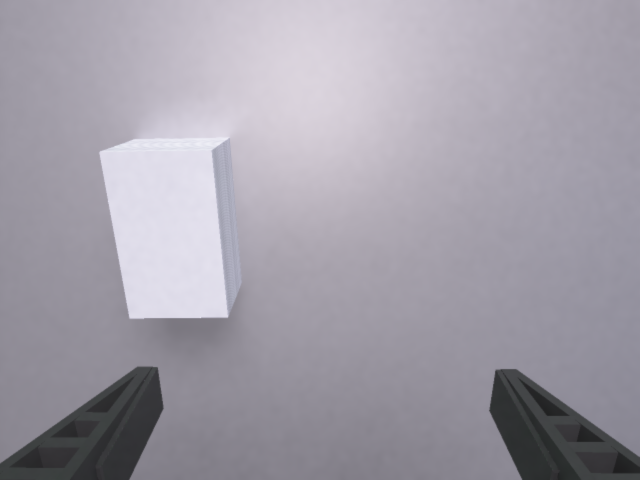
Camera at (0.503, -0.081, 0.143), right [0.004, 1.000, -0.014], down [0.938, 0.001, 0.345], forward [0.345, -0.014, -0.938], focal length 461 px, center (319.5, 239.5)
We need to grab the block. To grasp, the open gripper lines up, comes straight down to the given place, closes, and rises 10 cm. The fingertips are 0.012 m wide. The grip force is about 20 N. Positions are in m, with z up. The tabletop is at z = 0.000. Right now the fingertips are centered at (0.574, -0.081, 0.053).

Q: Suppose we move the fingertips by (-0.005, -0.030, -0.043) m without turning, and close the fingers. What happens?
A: It's held firmly, and lifts cleanly.
